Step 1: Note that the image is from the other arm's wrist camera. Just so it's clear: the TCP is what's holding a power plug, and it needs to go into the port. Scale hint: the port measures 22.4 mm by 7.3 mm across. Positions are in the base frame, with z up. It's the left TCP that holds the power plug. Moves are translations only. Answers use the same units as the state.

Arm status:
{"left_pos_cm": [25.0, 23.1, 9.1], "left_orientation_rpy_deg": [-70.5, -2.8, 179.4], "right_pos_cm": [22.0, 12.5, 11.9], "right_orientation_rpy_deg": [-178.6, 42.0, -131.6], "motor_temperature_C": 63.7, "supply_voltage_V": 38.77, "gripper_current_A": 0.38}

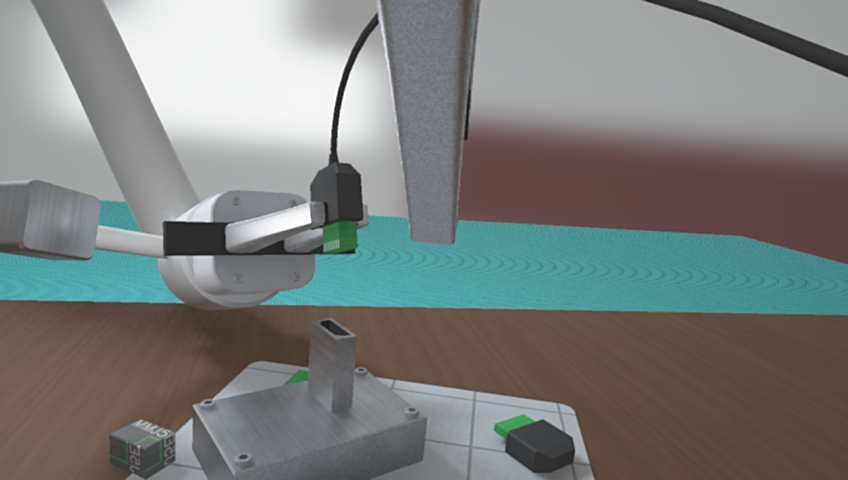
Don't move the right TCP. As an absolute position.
[22.0, 12.5, 11.9]
